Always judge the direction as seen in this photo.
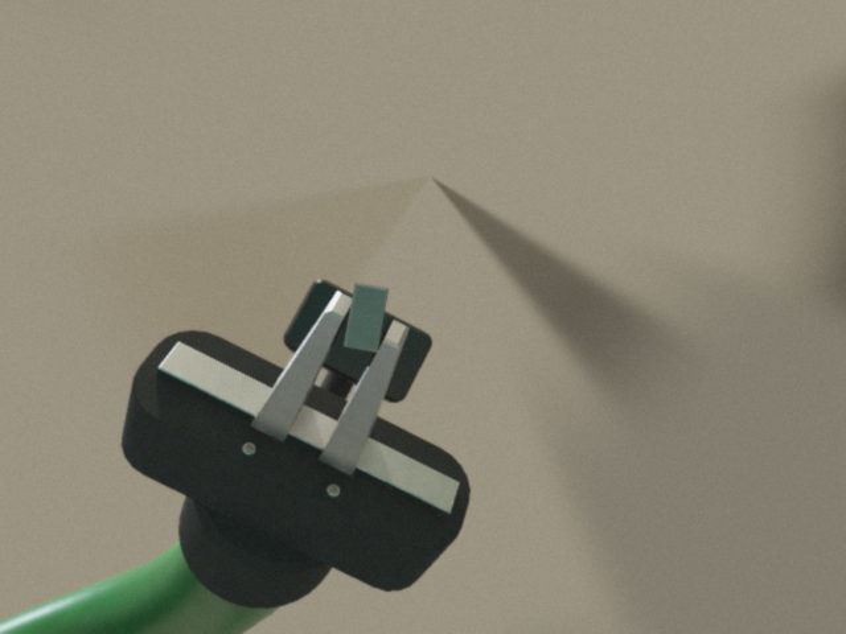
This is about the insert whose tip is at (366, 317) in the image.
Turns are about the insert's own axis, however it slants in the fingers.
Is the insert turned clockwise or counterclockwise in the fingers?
counterclockwise
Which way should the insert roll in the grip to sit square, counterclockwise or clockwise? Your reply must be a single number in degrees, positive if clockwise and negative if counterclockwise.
17
